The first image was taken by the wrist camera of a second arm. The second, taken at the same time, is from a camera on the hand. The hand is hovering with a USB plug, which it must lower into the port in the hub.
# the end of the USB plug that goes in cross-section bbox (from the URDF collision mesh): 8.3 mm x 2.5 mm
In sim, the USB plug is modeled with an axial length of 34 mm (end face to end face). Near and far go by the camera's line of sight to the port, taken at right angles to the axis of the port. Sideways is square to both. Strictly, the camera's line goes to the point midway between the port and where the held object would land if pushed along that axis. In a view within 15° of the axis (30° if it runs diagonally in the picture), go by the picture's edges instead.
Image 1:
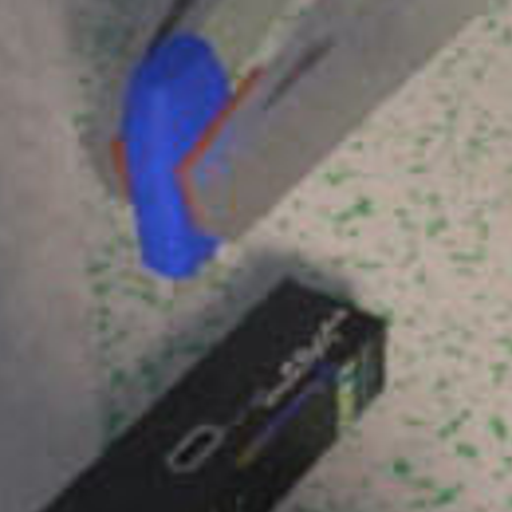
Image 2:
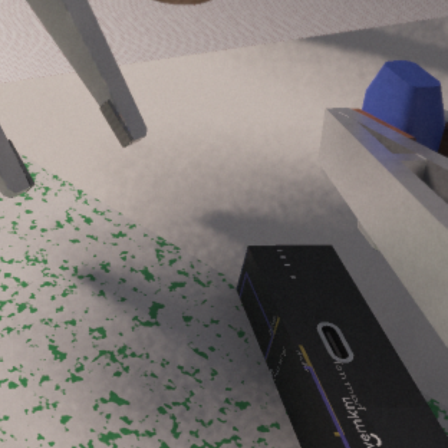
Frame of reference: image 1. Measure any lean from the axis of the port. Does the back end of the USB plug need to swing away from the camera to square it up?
Yes
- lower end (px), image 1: x=196, y=281
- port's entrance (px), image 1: x=195, y=448
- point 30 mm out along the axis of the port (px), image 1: x=175, y=290
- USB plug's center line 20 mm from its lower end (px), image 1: x=182, y=159
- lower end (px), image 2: x=371, y=237
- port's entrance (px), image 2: x=334, y=341
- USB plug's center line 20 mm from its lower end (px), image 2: x=394, y=145
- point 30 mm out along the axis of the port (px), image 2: x=376, y=235
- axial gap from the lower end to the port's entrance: 31.1 mm
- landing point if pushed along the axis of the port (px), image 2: x=328, y=349
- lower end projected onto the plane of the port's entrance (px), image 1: x=214, y=446
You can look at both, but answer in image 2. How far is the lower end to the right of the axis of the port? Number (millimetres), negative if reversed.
-0.7
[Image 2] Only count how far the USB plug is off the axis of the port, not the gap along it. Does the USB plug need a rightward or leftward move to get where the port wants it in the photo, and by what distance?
Rightward, 0.7 mm
